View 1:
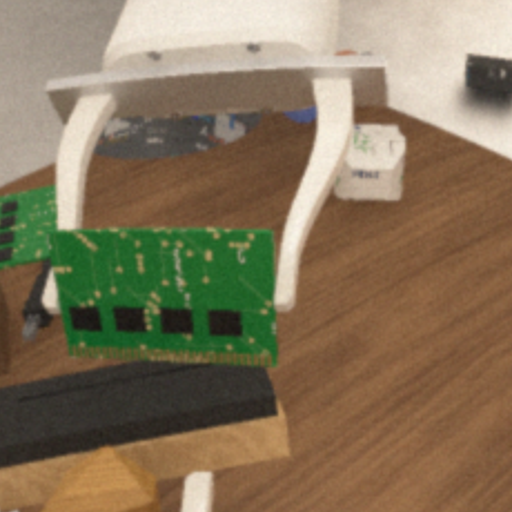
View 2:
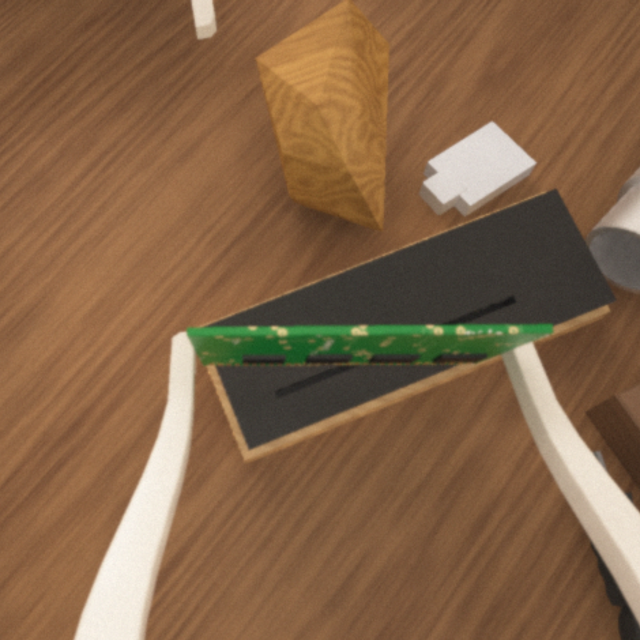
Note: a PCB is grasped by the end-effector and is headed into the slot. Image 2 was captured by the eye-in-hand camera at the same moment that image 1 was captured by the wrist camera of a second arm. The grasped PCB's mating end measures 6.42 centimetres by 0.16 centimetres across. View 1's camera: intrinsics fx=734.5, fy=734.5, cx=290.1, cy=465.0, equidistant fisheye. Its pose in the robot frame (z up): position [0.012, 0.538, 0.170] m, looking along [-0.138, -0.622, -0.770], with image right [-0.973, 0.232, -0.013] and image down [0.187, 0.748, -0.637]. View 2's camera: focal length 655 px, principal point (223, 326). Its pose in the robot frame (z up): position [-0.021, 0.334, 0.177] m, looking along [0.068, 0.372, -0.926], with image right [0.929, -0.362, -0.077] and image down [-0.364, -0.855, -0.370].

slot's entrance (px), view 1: (119, 380)
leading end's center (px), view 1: (170, 360)
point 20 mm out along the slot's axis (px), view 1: (106, 321)
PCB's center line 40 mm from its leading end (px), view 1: (154, 233)
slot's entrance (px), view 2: (397, 346)
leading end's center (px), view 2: (337, 361)
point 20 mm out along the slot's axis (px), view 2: (420, 330)
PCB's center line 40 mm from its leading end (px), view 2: (366, 331)
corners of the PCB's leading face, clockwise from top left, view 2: (208, 359), (469, 357), (470, 364), (208, 366)
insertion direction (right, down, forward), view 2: [0.01, 0.20, 0.98]
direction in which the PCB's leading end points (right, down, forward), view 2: [0.04, 0.19, 0.98]
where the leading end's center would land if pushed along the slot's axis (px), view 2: (334, 364)
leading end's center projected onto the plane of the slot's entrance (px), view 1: (172, 373)

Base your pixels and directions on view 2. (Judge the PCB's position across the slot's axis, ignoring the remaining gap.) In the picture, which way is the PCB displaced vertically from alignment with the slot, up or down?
Down

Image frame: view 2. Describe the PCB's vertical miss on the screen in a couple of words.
Too far down

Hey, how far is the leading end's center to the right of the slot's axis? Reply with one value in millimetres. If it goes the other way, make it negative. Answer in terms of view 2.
-15

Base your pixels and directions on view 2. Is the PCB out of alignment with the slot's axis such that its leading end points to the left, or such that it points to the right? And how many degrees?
right, 2°

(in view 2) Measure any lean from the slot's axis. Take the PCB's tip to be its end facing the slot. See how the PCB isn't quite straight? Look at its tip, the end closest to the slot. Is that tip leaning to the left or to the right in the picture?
Right

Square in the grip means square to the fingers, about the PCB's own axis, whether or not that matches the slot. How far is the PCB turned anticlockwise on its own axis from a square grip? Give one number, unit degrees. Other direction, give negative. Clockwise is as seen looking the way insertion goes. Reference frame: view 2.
0

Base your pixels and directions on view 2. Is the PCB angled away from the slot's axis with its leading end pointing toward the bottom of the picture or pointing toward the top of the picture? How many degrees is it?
up, 1°

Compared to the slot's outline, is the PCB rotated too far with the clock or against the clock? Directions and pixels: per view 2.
with

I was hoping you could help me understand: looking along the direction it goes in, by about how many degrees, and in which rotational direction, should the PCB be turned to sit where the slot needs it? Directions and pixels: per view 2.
22° counterclockwise

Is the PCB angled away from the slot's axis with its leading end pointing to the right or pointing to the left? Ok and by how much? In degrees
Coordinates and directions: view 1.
left, 2°
